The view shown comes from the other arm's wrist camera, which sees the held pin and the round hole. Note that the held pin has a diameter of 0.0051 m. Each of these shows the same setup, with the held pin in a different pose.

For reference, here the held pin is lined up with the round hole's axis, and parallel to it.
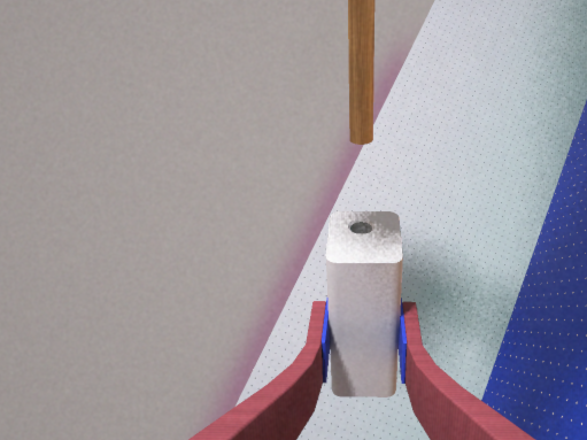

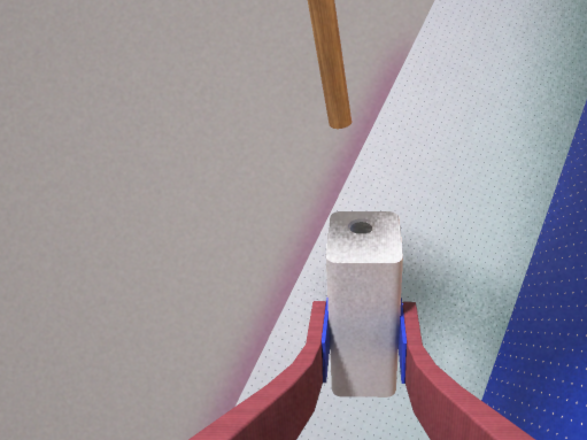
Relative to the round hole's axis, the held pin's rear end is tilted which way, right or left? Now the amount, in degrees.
Left, 7 degrees

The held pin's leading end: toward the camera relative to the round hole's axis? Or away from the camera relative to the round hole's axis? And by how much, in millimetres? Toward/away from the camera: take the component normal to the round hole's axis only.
Away, 3.5 mm

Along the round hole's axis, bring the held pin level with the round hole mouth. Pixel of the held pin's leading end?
(342, 218)

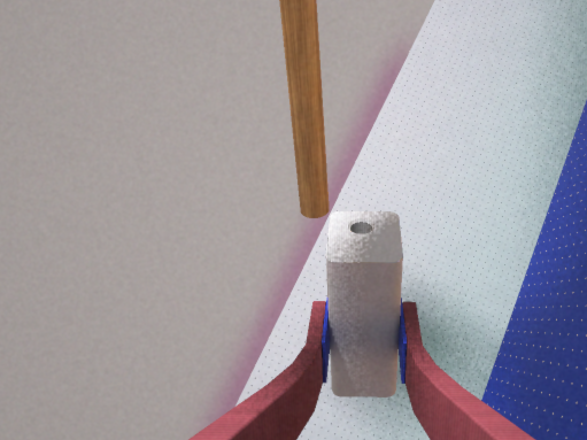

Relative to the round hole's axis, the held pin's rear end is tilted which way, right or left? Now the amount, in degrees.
Left, 1 degree

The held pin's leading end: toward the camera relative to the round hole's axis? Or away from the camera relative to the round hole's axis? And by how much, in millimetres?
Toward, 24.3 mm

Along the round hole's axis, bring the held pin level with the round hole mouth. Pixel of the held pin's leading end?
(319, 297)

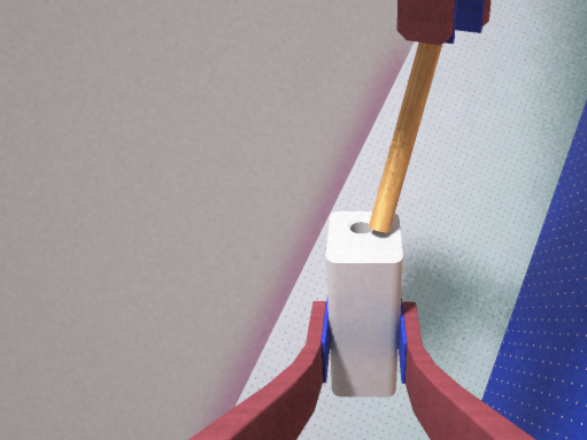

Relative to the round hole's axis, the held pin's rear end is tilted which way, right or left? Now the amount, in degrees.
Right, 14 degrees

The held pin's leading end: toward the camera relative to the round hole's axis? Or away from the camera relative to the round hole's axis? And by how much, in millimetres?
Toward, 3.1 mm

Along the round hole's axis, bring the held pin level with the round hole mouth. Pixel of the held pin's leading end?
(378, 234)
